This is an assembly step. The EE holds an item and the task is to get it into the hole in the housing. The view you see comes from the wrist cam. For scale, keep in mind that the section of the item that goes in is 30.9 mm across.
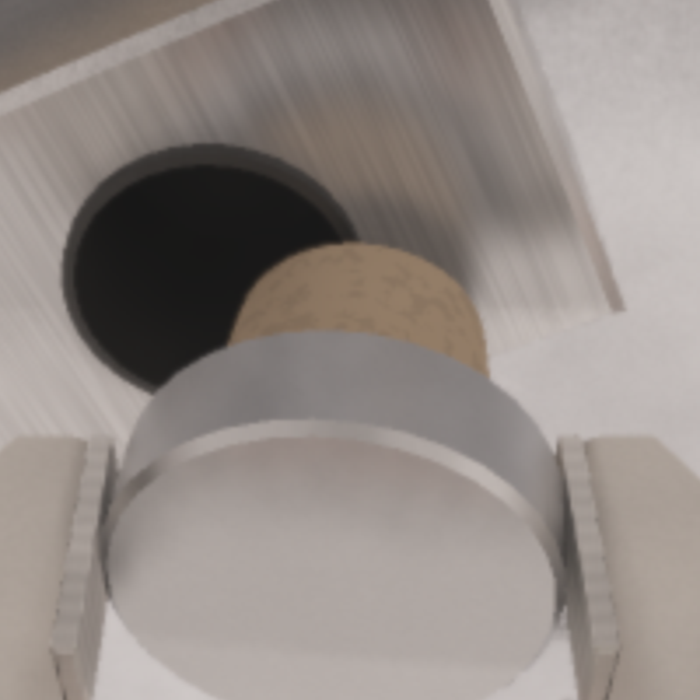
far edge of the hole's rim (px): [211, 398]

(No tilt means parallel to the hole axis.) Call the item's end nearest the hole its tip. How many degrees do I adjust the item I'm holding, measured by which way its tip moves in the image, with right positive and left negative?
-5°

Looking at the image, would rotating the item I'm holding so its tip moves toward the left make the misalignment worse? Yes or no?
No

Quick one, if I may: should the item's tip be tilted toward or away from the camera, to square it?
Away

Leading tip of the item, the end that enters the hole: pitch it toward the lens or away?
Away

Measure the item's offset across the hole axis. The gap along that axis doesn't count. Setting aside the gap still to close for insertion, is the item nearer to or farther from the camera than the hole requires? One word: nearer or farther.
farther

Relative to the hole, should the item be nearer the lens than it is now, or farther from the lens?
Nearer
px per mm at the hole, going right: 9.0
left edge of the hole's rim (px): [73, 281]
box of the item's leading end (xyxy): [237, 243, 485, 437]
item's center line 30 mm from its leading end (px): [336, 544]
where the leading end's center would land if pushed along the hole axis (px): [360, 332]
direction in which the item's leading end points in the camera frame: [0.09, -0.57, 0.82]
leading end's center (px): [361, 346]
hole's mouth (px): [212, 288]
